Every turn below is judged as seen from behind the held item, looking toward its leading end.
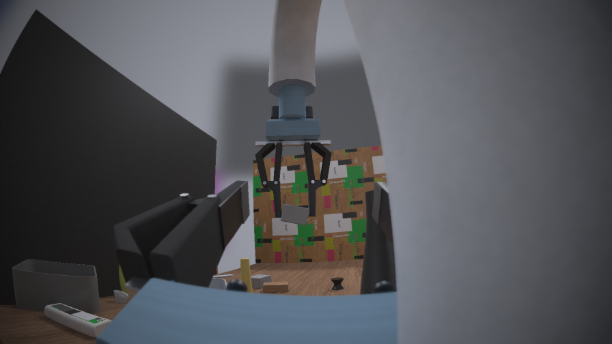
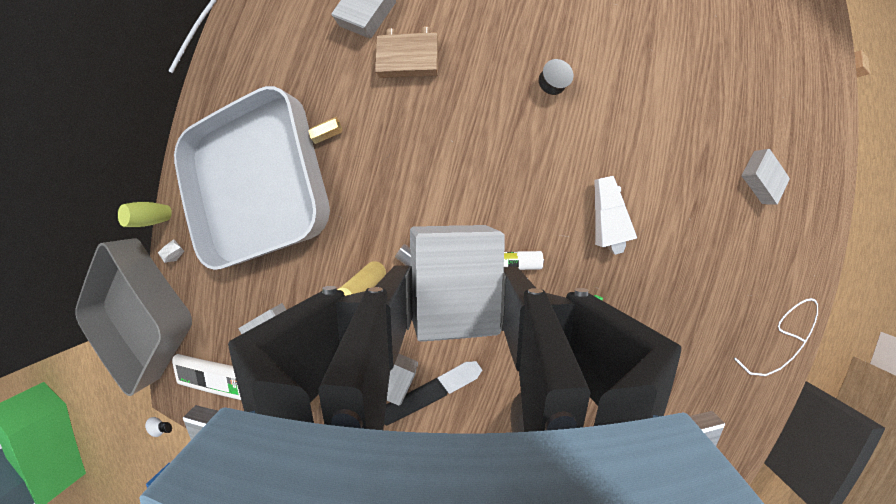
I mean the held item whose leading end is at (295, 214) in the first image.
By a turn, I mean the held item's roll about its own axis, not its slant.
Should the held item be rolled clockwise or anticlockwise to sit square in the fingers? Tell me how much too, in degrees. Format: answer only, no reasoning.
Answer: clockwise, 12°

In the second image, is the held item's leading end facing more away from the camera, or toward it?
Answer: away
